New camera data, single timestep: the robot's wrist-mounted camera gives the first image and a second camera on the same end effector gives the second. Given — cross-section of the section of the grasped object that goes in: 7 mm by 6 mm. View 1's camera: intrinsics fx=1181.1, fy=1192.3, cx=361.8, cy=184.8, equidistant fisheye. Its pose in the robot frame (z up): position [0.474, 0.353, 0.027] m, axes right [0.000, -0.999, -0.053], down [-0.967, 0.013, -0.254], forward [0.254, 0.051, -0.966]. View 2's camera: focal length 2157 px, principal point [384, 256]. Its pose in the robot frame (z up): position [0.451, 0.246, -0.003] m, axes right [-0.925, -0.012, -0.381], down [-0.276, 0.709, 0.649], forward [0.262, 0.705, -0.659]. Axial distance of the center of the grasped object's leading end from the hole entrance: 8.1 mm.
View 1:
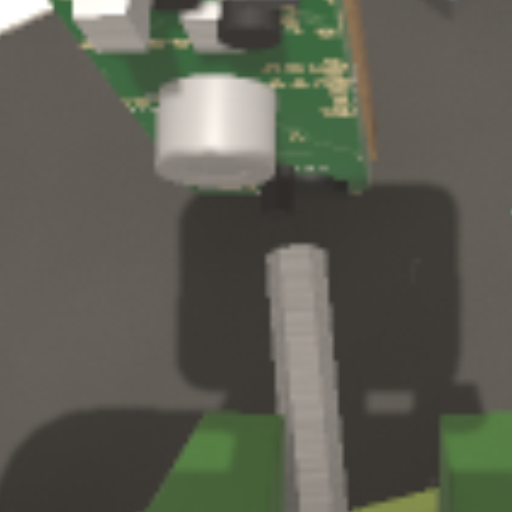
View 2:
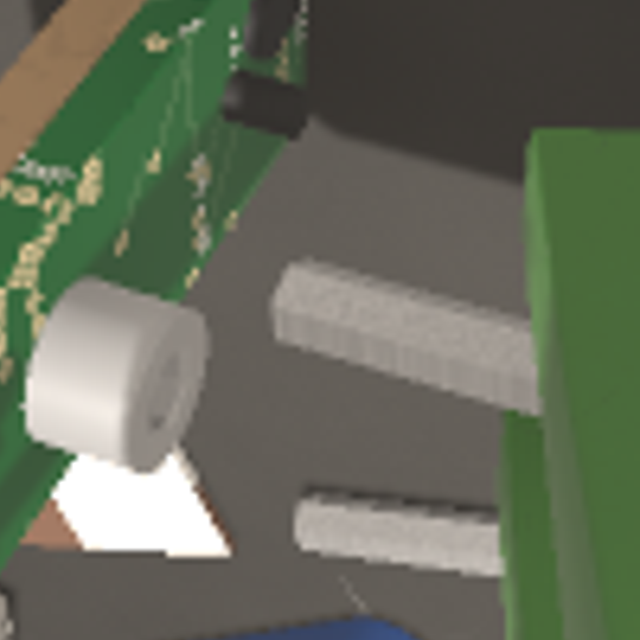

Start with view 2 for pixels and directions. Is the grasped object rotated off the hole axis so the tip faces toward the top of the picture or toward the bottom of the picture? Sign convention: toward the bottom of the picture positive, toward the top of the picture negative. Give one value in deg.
1
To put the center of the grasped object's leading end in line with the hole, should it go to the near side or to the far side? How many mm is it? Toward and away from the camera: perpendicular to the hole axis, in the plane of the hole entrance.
3.3 mm to the far side
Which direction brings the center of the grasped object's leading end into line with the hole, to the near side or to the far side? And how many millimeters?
3.3 mm to the far side
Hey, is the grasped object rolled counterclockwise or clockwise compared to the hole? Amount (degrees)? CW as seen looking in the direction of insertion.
Unclear from this view: somewhere between 19° clockwise and 10° counterclockwise. A closer look or another angle would help.
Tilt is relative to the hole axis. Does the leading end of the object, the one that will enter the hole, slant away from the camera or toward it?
away
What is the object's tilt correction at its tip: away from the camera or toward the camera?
The tip needs 6° toward the camera.
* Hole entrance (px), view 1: [215, 172]
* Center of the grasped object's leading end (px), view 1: [295, 250]
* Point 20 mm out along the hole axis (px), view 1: [210, 345]
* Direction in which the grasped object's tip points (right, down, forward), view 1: [-0.09, -0.95, 0.31]
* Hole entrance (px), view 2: [169, 393]
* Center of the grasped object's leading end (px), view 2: [287, 298]
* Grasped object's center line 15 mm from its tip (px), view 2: [461, 347]
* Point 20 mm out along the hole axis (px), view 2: [398, 468]
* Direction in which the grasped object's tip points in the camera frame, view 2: [-0.90, -0.24, 0.36]
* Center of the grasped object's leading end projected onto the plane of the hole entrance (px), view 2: [195, 269]
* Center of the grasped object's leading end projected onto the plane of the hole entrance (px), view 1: [296, 184]
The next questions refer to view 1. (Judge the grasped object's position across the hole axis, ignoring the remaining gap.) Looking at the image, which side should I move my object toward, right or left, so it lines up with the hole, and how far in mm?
Left, 9.6 mm
